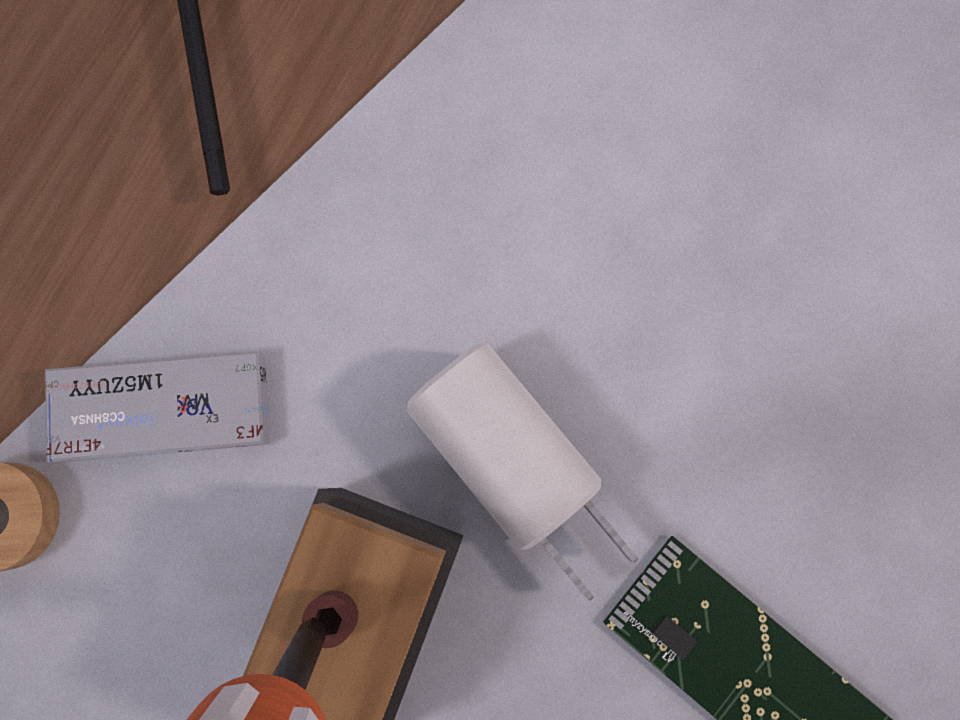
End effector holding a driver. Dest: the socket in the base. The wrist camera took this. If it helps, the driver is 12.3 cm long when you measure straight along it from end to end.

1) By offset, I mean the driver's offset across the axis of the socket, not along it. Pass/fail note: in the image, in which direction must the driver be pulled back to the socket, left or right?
Right
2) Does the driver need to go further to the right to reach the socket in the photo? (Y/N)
Y
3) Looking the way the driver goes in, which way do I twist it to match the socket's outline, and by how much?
Clockwise, 20.9°
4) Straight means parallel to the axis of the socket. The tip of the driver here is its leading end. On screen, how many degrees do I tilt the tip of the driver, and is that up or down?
1.5°, down
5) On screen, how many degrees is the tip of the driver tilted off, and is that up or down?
1.5°, up
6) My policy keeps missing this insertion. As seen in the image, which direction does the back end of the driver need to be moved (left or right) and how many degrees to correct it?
Left, 5.6 degrees
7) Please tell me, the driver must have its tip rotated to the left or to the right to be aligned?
To the right.
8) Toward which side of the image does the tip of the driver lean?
Left
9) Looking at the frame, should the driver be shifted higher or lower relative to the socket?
Higher
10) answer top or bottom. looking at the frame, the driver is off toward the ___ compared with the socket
bottom
